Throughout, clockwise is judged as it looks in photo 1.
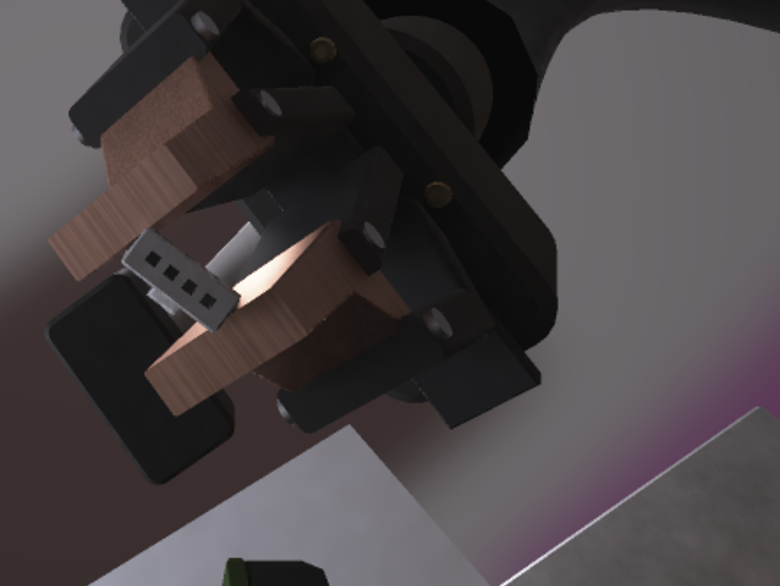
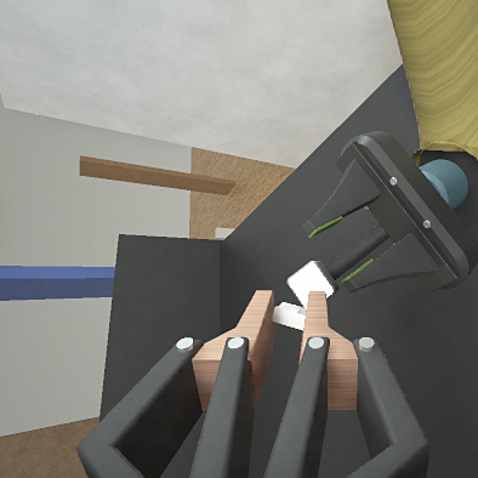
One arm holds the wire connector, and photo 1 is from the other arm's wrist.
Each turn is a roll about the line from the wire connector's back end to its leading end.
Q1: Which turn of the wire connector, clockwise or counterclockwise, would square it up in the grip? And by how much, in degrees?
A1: Clockwise, 16 deg
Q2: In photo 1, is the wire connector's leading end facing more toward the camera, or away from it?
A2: Toward
